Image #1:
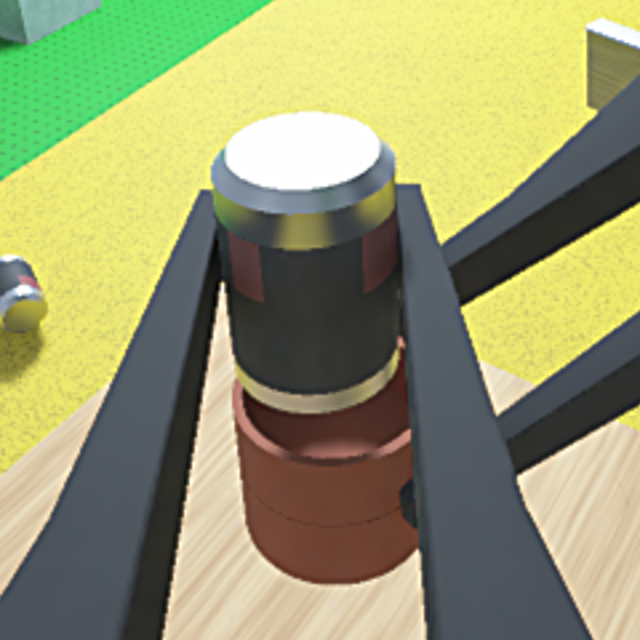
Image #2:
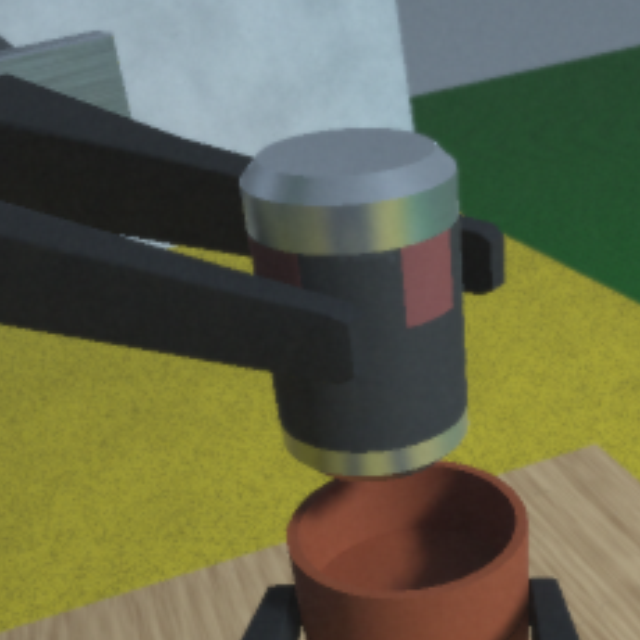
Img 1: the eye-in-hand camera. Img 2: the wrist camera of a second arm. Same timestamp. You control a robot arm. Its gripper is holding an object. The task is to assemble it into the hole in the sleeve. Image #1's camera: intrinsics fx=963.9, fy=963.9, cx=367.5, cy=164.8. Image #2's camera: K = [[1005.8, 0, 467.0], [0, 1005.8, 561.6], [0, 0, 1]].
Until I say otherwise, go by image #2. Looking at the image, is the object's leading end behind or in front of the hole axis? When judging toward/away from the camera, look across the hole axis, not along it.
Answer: behind

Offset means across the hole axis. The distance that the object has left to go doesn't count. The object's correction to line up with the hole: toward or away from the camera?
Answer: Toward

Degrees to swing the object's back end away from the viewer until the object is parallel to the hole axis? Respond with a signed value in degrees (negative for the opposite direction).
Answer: 0

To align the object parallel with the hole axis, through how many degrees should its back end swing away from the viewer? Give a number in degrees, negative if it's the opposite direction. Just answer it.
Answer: 0

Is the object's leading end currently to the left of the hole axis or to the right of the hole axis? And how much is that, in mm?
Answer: 2.5 mm left

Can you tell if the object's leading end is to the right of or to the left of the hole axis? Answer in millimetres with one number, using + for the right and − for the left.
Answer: -2.5
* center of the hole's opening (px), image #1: (334, 387)
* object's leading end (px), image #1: (317, 365)
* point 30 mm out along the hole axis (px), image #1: (326, 208)
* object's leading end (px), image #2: (377, 442)
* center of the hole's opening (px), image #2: (407, 522)
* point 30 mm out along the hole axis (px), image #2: (382, 279)
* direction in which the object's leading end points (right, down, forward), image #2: [0.04, 0.80, 0.60]
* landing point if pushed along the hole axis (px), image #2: (384, 503)
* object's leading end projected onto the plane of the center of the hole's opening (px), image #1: (319, 413)
